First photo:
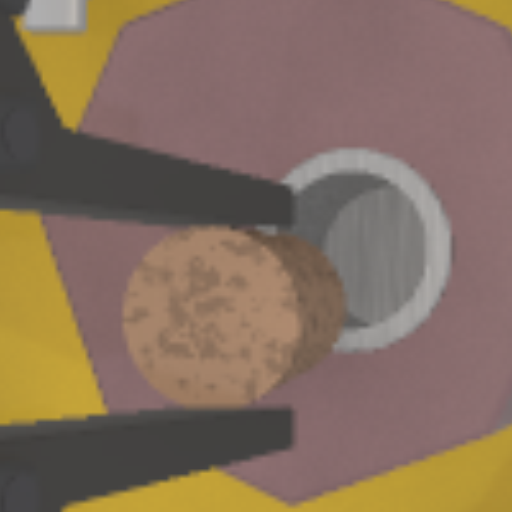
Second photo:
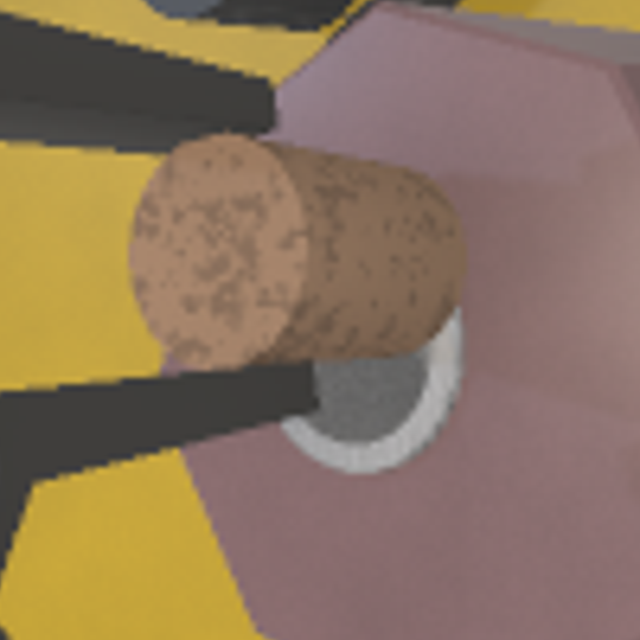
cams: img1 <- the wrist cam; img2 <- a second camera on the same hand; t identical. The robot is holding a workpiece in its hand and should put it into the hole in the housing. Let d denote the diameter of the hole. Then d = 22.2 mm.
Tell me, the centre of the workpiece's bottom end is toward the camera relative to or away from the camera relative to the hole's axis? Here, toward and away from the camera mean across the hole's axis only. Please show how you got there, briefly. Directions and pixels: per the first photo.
The first photo: leading end at (275, 305), hole at (350, 250)
The second photo: leading end at (389, 261), hole at (349, 343)
Let g be the gap along the axis, d the offset away from the first photo's camera, and s the offset downward in the first photo
s ≈ 8.6 mm
In the first photo it looks 8.8 mm out along the axis: 0.25 g + 0.97 d - 0.08 s = 8.8
In the second photo it looks -5.1 mm out along the axis: 0.63 g - 0.78 d - 0.04 s = -5.1
Solving: g = 3.5 mm, d = 8.9 mm
So: away
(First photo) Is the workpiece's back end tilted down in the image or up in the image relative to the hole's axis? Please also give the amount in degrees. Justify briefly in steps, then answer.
Leading end at (275, 305)
20 mm back along its center line: (228, 315)
If it were straight, that would be at (228, 304)
The difference has a component of 11.2 px down in the image
At about 7.95 px/mm, that's 11.2 / 7.95 = 1.4 mm
Its back end leans asin(1.4 / 20) = 4° that way, so its leading end points up in the image
So: down, 4°
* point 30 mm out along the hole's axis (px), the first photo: (289, 239)
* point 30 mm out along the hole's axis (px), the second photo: (154, 365)
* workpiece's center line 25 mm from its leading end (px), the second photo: (226, 252)
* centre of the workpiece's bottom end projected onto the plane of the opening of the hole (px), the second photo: (409, 260)
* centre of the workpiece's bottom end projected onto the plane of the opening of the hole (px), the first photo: (282, 305)
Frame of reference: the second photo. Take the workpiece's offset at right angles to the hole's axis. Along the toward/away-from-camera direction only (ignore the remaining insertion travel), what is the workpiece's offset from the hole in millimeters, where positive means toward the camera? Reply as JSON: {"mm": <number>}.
{"mm": 9.1}
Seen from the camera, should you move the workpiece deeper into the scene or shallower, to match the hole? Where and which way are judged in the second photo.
Deeper
